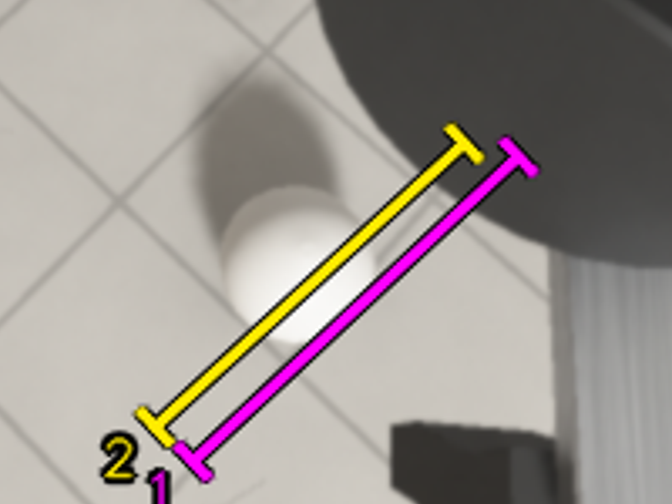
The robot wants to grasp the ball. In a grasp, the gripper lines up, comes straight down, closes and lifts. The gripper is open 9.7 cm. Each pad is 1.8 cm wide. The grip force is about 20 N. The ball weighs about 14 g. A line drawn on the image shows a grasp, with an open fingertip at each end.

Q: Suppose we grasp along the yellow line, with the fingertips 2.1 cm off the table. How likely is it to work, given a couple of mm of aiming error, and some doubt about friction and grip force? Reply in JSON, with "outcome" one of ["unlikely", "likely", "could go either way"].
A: {"outcome": "likely"}
